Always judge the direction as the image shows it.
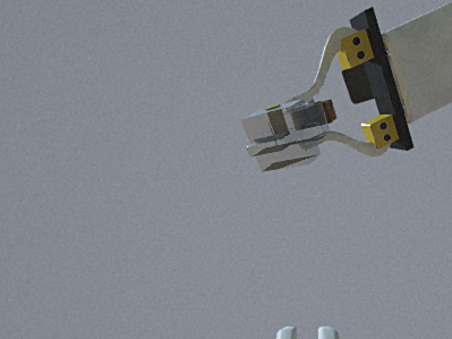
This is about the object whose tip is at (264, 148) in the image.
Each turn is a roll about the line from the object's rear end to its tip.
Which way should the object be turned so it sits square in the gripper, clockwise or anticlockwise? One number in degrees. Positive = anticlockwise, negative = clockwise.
5
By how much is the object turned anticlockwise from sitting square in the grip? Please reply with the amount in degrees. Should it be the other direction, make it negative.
-5
